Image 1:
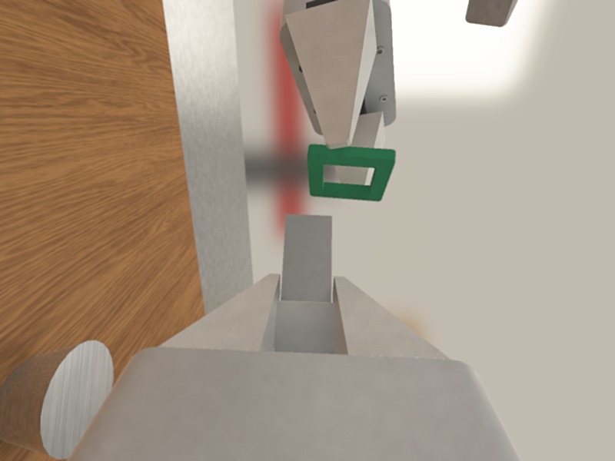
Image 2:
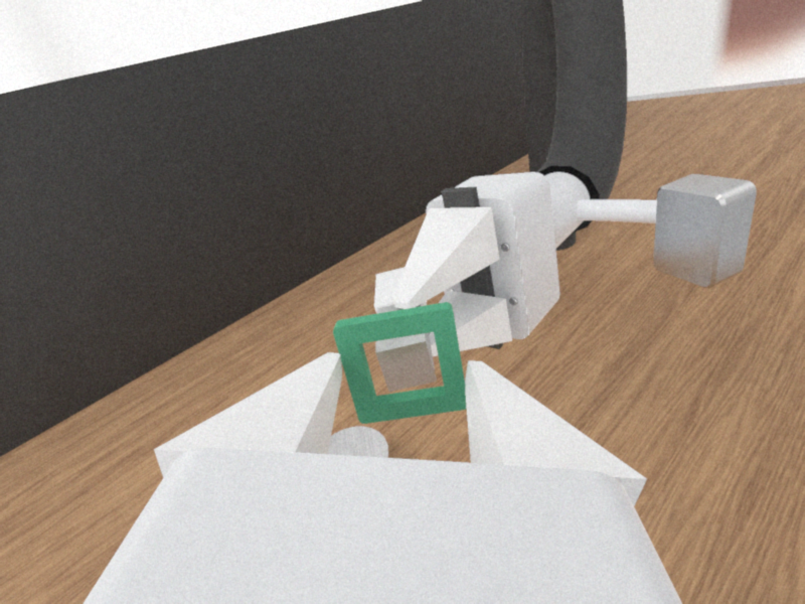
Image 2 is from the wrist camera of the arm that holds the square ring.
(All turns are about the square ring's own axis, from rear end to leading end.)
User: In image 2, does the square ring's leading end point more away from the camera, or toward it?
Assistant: away
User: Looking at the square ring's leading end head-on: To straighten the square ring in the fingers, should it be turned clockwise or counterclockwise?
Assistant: counterclockwise
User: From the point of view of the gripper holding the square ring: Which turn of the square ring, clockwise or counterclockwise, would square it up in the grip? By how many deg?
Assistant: clockwise, 14 degrees
